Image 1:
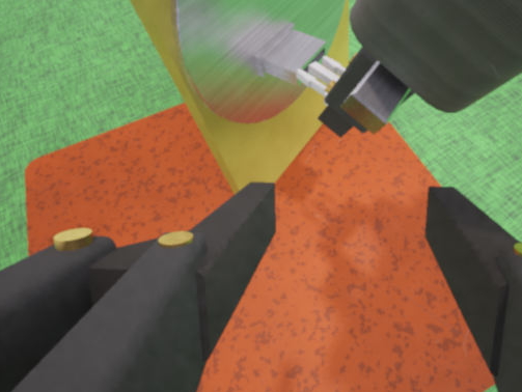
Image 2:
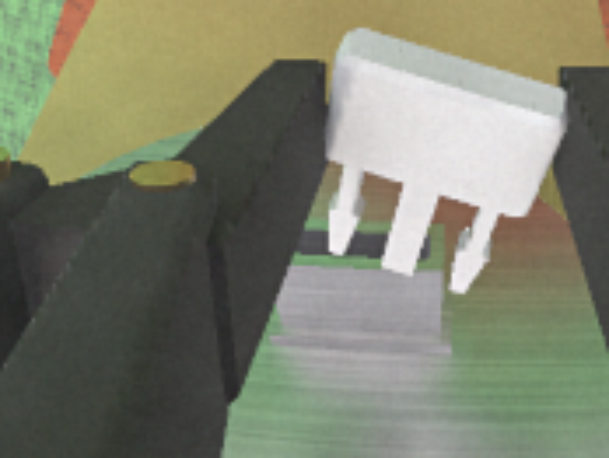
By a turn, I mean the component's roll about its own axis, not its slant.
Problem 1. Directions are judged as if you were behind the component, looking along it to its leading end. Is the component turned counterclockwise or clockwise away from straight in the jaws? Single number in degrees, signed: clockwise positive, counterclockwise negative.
12

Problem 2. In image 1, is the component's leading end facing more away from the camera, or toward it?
Away

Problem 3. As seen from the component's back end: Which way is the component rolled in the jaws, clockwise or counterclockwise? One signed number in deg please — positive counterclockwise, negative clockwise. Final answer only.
-12

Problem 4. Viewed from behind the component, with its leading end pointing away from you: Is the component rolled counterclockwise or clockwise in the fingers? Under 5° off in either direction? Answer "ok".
Clockwise

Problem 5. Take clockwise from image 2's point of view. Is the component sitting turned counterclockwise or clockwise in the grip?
Clockwise
